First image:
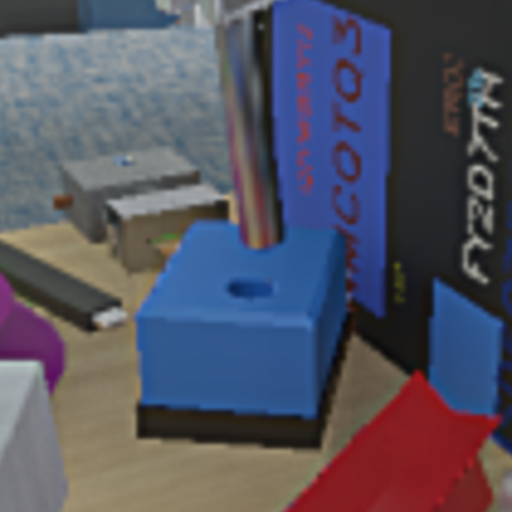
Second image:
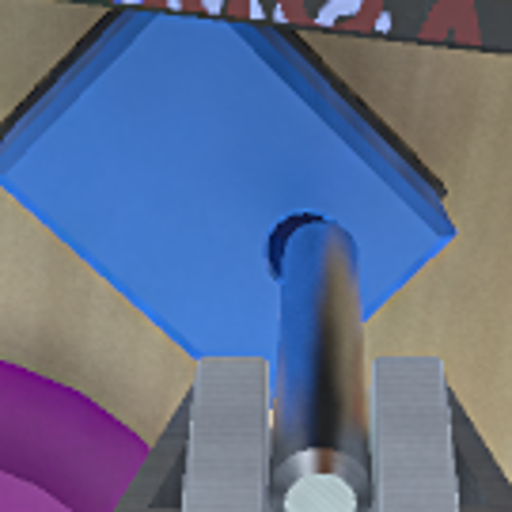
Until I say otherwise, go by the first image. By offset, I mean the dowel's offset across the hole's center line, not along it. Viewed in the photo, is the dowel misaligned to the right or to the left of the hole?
Right
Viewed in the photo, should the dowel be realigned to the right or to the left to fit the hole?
Left
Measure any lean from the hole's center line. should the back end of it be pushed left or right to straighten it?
right
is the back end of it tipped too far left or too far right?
left
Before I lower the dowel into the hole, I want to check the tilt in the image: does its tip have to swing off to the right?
No
